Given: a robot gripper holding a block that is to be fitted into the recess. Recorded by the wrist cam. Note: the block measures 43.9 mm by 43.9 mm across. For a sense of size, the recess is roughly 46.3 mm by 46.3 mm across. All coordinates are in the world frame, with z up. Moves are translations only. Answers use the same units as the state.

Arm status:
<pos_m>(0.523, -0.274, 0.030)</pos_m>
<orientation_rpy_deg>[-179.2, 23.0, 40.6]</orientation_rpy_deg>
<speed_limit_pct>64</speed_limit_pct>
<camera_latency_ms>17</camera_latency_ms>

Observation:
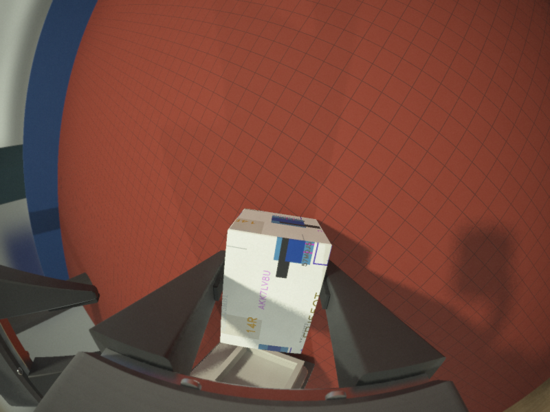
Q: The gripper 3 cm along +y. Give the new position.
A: (0.523, -0.244, 0.030)

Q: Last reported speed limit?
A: 64%
